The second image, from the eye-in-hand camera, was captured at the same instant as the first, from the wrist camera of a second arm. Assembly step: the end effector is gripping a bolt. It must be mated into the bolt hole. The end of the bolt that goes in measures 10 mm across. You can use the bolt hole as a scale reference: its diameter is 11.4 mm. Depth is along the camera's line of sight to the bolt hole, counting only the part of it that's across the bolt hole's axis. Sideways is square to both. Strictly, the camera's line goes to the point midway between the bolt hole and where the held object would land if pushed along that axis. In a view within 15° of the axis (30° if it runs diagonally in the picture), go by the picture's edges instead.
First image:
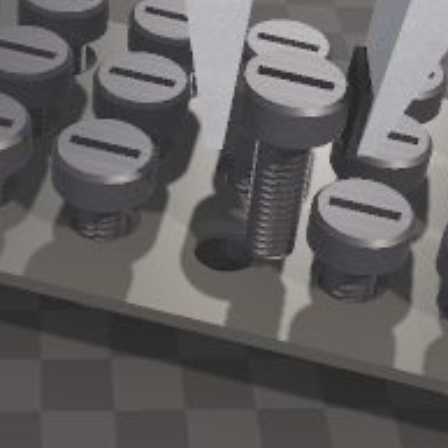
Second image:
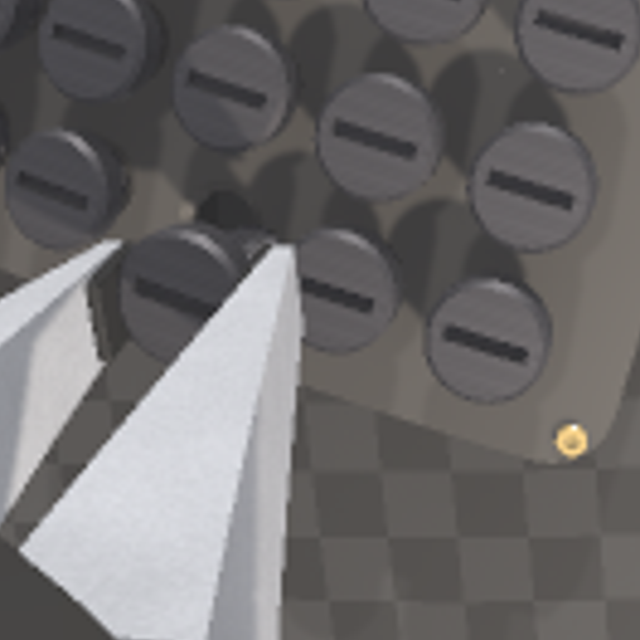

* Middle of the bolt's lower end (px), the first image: (268, 243)
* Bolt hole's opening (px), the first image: (224, 245)
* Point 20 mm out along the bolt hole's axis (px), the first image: (236, 159)
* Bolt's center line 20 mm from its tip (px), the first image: (283, 156)
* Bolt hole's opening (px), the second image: (220, 226)
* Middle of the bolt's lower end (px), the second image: (257, 254)
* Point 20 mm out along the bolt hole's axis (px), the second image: (177, 246)
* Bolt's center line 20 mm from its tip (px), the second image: (216, 278)
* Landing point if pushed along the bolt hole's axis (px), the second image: (264, 249)
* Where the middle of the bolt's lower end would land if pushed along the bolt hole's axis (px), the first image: (265, 260)

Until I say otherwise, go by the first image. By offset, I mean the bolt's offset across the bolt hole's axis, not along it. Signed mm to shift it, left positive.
8 mm

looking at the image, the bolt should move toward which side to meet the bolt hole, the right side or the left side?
the left side

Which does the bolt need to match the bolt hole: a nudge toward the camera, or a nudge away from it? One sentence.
It needs a nudge away from the camera.

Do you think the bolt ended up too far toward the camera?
Yes
